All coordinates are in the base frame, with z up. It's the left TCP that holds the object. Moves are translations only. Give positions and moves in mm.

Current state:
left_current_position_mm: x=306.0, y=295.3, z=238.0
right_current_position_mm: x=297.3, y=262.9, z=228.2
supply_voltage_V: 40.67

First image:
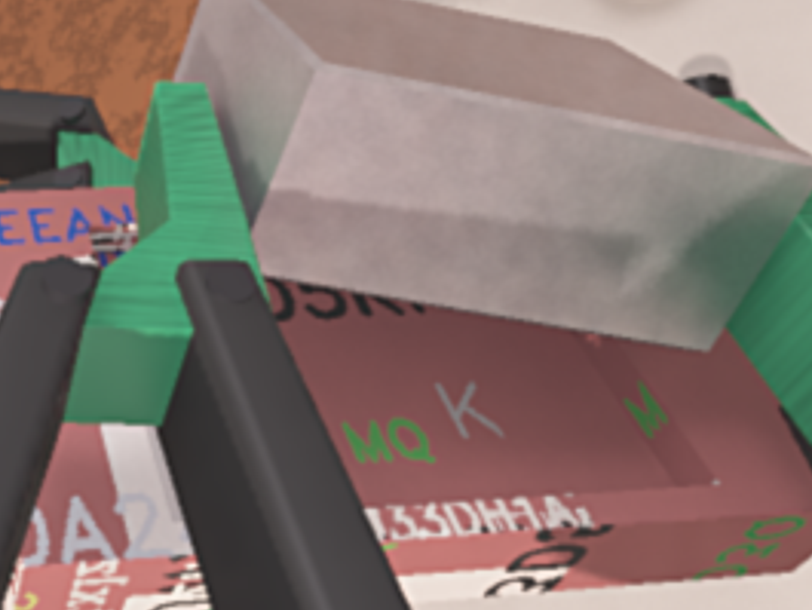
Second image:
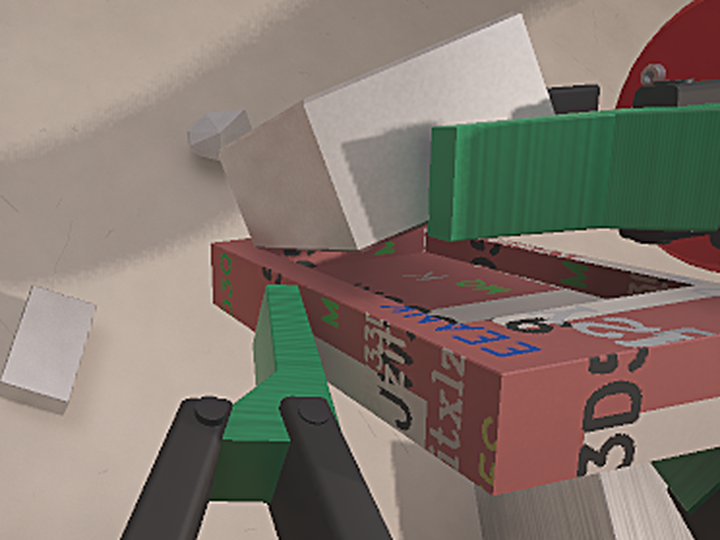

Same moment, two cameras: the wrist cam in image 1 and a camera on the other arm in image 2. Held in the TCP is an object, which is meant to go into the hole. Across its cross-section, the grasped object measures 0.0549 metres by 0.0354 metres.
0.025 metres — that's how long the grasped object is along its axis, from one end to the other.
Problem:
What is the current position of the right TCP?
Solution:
x=297.3, y=262.9, z=228.2
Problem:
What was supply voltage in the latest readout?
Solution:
40.67 V
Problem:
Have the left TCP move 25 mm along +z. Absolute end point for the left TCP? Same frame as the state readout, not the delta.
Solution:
x=306.0, y=295.3, z=263.0
